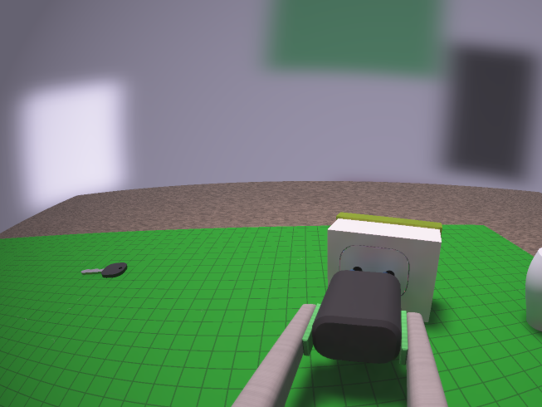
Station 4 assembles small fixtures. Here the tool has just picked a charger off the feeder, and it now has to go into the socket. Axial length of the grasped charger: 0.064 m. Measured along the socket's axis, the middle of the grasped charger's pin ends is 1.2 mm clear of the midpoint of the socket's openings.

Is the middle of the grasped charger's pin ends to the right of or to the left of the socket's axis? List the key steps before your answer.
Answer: Tip at (368, 273), socket at (373, 273)
Gap along the axis ≈ 1.2 mm
Pushed straight in, it lands at (368, 272)
Its miss has a component of 4.3 px left
Scale that way ≈ 1.71 px/mm
Offset = 4.3 / 1.71 = 2.5 mm
=> Left
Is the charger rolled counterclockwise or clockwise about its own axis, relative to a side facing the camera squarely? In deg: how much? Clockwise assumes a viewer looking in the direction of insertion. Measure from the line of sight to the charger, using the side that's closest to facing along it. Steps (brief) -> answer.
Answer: Across its tip, its midline runs from (348, 272) to (388, 275)
Square to the camera, that would run from (349, 269) to (388, 277)
So it's rolled about 7° counterclockwise
=> Counterclockwise, 7 deg
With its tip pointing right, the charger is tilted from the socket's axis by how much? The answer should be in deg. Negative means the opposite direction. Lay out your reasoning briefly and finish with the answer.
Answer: Tip at (368, 273)
50 mm back along its center line: (359, 324)
If it were straight, that would be at (348, 323)
The difference has a component of 10.0 px right
At about 2.29 px/mm, that's 10.0 / 2.29 = 4.4 mm
Its back end leans asin(4.4 / 50) = 5° that way, so its tip points left
=> -5
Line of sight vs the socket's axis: 28 deg
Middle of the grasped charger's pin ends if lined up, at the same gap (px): (373, 274)
